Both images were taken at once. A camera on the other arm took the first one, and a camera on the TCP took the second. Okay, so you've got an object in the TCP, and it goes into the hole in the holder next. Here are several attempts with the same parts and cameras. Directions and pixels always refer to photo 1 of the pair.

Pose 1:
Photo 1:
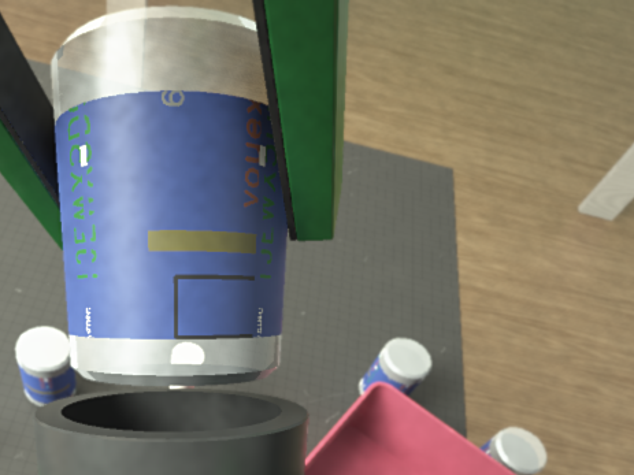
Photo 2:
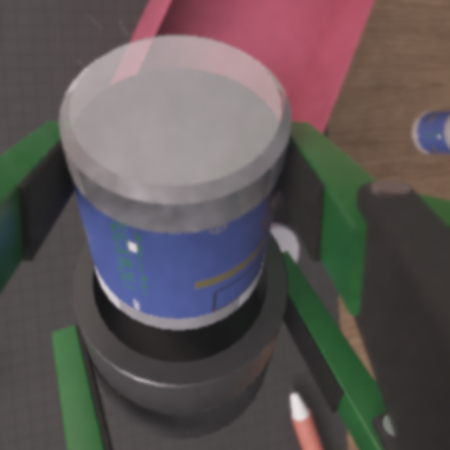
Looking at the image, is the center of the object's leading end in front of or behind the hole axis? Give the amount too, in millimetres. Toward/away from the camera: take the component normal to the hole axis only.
behind, 2.4 mm
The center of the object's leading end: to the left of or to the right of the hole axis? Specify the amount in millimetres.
right, 0.9 mm
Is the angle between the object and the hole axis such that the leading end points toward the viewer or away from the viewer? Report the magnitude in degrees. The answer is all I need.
0.0 degrees
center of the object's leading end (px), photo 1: (175, 373)
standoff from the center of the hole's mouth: 6.4 mm

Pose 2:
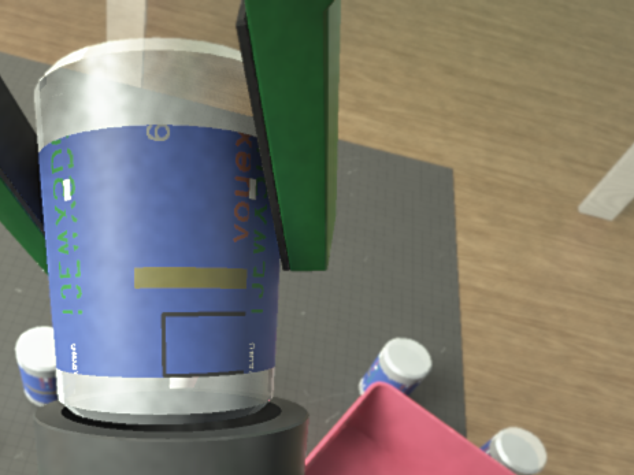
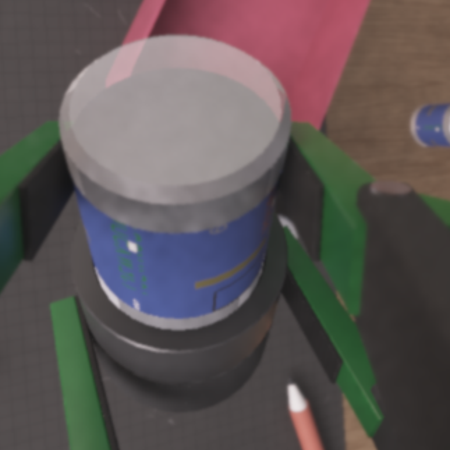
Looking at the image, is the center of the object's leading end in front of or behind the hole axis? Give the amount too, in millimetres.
in front, 2.5 mm
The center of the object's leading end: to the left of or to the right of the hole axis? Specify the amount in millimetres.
left, 1.0 mm
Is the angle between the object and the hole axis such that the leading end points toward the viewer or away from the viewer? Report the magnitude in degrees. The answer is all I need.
toward, 0.1 degrees
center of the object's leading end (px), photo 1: (166, 404)
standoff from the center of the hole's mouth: 1.0 mm

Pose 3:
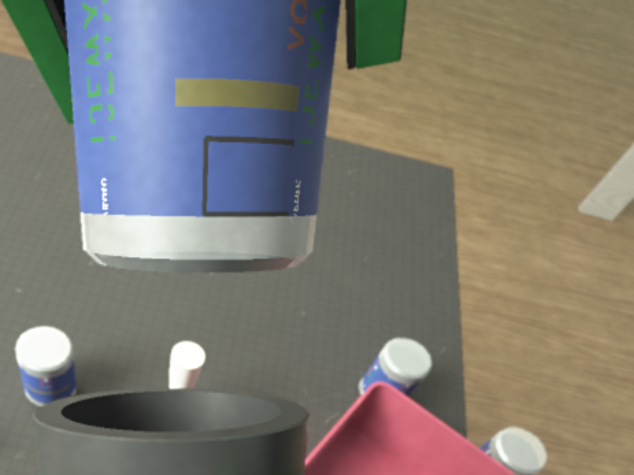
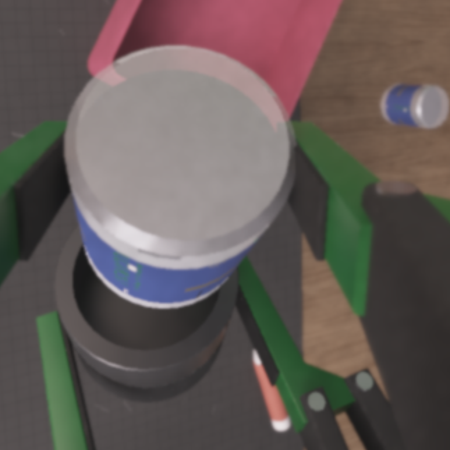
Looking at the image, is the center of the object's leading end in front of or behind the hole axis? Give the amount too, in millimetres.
in front, 0.1 mm
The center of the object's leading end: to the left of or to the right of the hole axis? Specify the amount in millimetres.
right, 4.9 mm
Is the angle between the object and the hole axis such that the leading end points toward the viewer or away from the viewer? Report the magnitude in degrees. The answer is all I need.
away, 9.5 degrees
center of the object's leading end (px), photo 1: (197, 260)
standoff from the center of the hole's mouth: 26.6 mm
